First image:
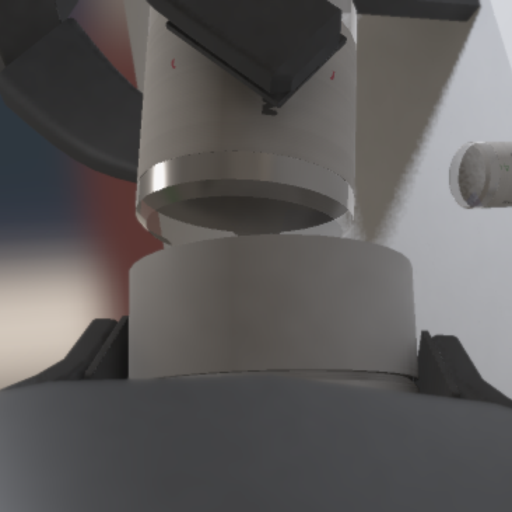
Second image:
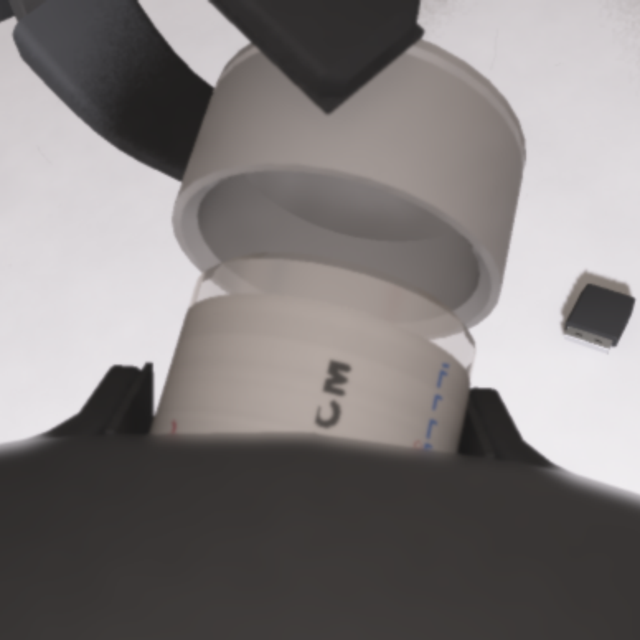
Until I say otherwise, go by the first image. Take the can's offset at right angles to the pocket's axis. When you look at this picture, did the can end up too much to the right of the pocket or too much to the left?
left
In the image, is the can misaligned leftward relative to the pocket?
Yes
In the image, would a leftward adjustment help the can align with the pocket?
No
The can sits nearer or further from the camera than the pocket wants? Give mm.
Further, 2.2 mm.
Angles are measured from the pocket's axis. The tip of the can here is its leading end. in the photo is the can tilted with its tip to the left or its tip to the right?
left
